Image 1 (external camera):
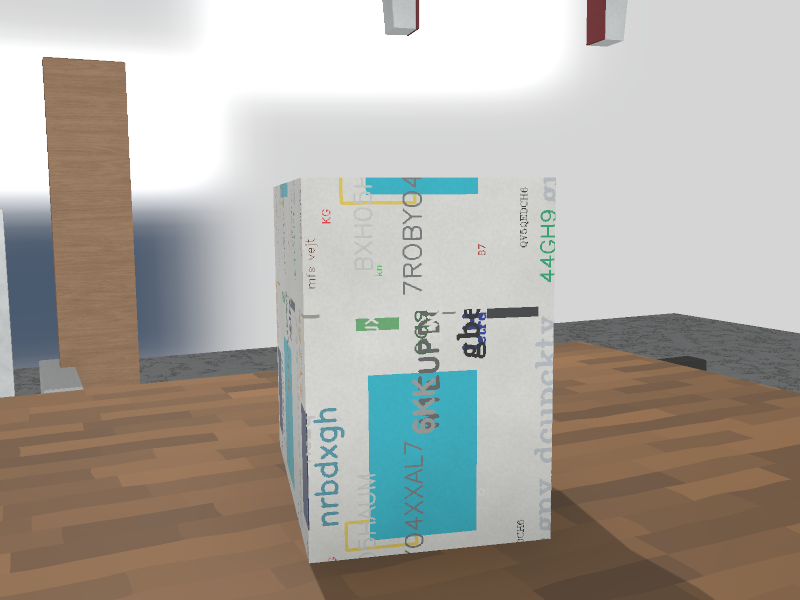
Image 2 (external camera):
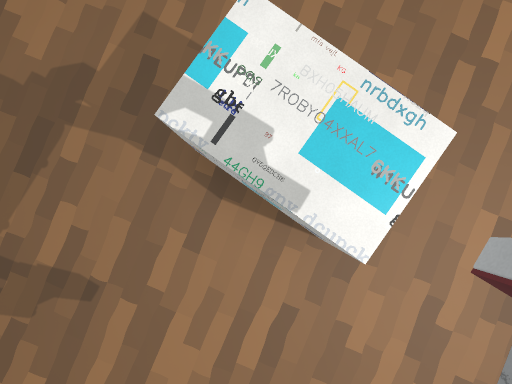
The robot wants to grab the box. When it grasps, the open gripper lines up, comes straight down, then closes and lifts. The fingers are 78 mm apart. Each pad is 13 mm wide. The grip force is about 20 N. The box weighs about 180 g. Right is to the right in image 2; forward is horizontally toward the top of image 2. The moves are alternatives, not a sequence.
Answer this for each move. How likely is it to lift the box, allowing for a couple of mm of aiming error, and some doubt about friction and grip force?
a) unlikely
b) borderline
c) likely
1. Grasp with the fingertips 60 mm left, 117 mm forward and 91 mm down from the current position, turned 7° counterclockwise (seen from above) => a
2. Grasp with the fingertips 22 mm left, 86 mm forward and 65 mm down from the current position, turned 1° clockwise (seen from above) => b
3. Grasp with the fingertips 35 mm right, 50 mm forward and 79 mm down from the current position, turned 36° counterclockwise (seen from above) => a
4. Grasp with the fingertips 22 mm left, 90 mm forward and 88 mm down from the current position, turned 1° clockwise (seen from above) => c
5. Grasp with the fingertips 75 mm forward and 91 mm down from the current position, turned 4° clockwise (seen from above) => c
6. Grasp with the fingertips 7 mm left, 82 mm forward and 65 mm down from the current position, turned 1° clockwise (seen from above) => c
